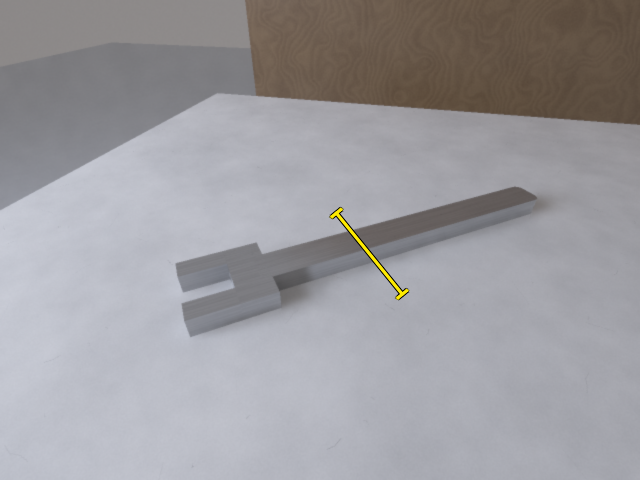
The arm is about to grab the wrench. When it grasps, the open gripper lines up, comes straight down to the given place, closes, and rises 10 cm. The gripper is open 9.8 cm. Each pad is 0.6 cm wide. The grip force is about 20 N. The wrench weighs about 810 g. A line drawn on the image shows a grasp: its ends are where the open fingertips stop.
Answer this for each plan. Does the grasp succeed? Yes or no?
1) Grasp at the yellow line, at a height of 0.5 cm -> Yes
